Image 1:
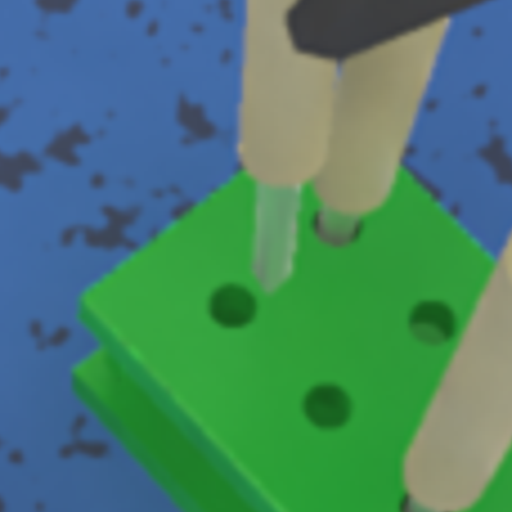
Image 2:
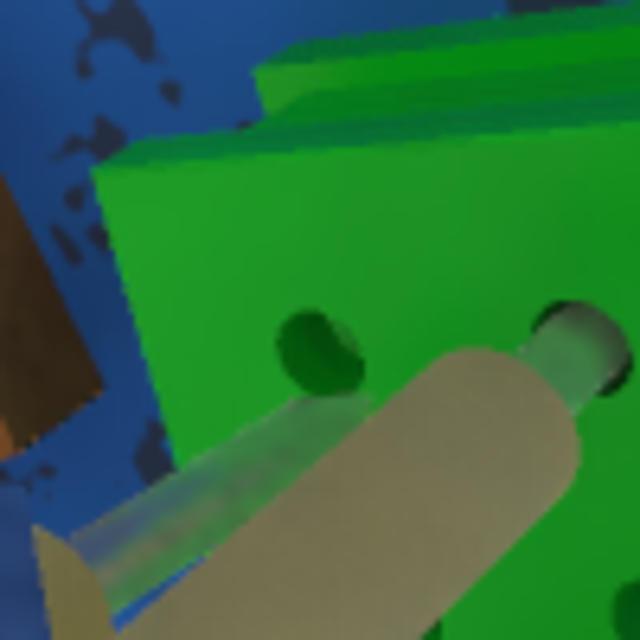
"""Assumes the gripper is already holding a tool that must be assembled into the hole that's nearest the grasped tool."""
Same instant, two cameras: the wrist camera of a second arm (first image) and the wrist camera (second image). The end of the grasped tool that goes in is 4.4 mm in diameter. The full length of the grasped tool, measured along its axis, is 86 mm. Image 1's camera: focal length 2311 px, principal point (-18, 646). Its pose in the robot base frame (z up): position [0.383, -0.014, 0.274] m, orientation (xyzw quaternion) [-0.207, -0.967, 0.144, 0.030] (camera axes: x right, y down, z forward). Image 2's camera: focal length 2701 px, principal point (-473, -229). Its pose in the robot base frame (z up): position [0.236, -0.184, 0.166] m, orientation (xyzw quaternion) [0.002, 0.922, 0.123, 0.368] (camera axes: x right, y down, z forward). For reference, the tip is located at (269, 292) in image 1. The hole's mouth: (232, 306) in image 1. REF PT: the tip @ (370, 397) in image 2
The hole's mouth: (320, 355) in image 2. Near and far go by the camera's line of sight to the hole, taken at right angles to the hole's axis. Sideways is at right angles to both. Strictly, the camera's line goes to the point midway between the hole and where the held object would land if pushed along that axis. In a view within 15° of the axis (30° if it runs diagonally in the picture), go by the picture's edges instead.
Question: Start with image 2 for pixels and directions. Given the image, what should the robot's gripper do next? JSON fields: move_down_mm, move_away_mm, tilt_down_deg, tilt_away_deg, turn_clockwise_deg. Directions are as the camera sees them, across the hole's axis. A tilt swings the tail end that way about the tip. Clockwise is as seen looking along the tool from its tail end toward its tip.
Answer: {"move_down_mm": -3.6, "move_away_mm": 2.1, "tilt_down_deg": 4, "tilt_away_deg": 0, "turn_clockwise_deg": 0}
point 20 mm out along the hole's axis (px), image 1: (251, 226)
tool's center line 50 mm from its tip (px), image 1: (291, 54)
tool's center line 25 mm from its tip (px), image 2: (125, 554)
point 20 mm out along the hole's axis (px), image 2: (148, 493)
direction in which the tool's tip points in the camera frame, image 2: [0.72, -0.17, 0.67]
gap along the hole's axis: 1.8 mm
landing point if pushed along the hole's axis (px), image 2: (384, 385)
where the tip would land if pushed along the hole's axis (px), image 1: (267, 299)

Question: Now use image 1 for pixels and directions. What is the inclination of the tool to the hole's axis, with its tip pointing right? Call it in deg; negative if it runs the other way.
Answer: +4.4

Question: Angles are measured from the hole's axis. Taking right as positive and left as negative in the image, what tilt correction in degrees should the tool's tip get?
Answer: -4.4°
